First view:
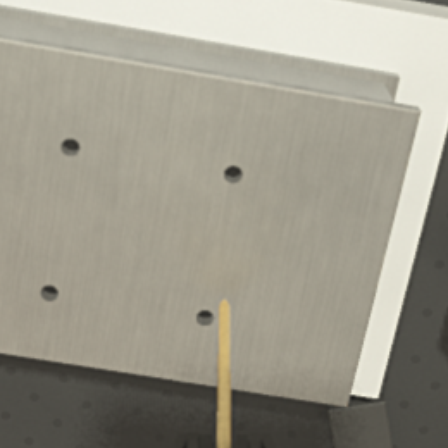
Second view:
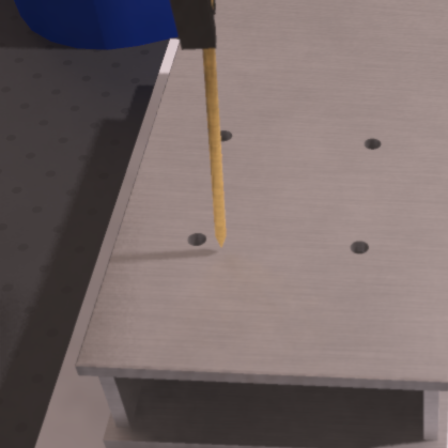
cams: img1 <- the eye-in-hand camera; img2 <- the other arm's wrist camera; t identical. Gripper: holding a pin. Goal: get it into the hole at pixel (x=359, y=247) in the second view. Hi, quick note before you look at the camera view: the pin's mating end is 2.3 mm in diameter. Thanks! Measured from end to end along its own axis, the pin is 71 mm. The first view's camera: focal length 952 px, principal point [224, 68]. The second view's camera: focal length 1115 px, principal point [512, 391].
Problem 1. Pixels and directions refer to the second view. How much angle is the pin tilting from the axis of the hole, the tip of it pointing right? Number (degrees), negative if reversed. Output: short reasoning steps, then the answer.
Tip at [221, 247]
30 mm back along its center line: [214, 132]
If it were straight, that would be at [199, 132]
The difference has a component of 14.6 px right
At about 5.44 px/mm, that's 14.6 / 5.44 = 2.7 mm
Its tail end leans asin(2.7 / 30) = 5° that way, so its tip points left
Answer: -5
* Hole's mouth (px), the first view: [233, 174]
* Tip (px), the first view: [224, 299]
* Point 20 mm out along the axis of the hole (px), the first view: [234, 214]
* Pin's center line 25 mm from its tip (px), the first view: [224, 355]
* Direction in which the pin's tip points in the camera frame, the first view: [0.00, -0.19, 0.98]
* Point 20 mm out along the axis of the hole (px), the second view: [355, 175]
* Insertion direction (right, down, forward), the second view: [-0.07, 0.62, 0.78]
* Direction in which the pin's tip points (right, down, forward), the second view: [-0.15, 0.63, 0.76]
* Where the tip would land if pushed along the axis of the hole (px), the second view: [222, 251]
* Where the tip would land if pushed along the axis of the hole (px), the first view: [224, 296]
